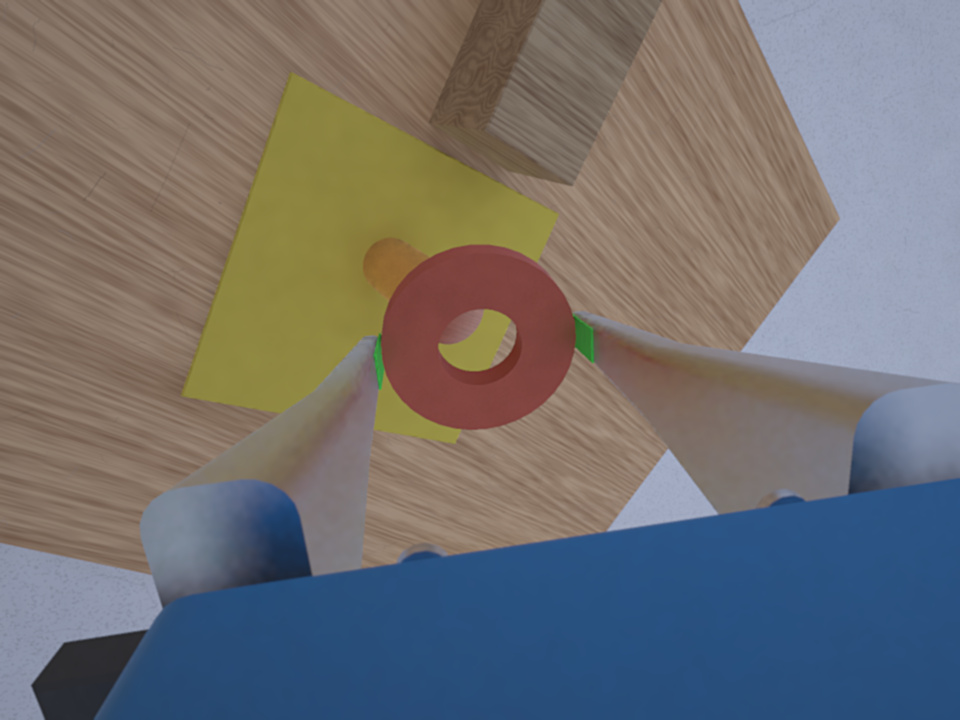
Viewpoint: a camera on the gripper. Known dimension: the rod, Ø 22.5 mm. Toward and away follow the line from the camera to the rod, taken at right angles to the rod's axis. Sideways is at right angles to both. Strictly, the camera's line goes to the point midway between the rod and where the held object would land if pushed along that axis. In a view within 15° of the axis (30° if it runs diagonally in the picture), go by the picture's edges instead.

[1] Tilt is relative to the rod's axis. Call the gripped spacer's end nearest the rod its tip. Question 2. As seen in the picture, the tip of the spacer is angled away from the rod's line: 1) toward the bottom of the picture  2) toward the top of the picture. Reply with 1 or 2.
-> 2

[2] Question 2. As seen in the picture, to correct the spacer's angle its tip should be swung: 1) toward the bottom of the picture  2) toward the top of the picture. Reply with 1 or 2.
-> 1

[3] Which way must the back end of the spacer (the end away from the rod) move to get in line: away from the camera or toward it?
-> Away from the camera

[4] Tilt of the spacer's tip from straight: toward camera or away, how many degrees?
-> Away, 14°

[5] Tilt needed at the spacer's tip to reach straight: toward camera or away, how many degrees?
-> Toward, 14°

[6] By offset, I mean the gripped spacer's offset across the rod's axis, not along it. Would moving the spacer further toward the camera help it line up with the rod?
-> No

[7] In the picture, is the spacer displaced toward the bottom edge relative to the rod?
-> Yes

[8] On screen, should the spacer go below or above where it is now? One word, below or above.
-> above

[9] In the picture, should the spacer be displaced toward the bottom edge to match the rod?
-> No
